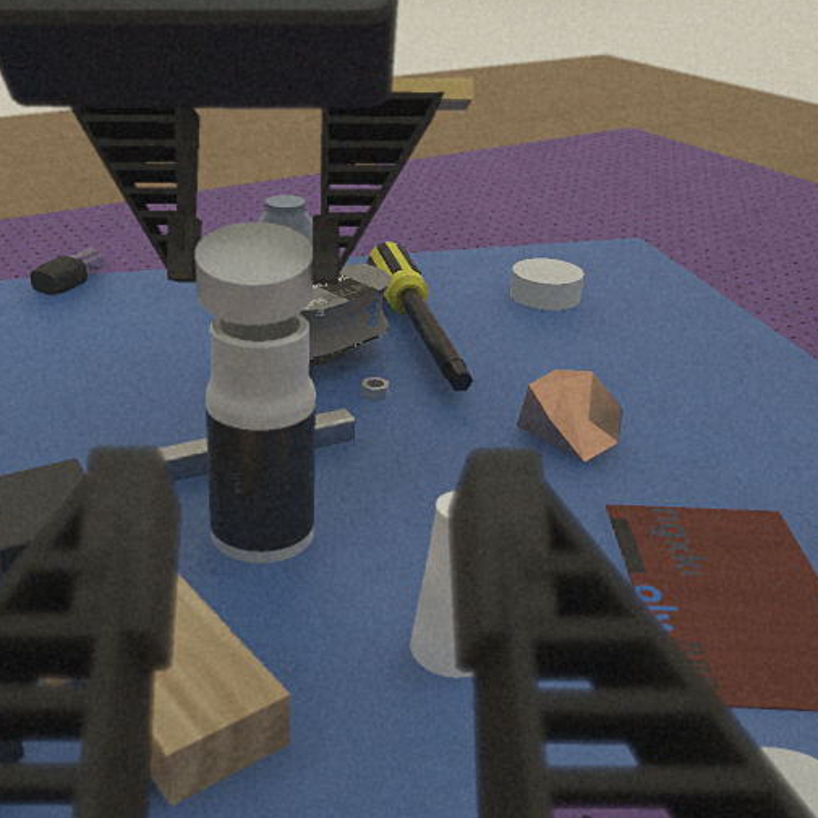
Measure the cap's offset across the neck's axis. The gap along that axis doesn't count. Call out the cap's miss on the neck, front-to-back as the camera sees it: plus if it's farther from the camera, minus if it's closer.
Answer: +6 mm

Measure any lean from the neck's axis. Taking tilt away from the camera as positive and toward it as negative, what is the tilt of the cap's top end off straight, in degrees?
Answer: -11.4°

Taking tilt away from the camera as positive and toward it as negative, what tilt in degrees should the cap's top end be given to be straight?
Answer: +11.4°

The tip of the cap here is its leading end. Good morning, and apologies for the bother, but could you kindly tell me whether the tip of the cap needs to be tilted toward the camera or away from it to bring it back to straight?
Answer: Toward

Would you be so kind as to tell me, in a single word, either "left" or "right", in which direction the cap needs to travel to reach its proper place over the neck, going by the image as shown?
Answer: right
